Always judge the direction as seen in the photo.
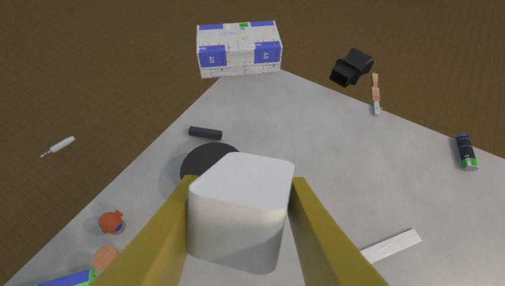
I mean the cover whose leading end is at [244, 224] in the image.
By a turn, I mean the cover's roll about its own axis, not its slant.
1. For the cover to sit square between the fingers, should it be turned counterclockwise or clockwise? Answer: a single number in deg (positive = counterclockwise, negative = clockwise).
14
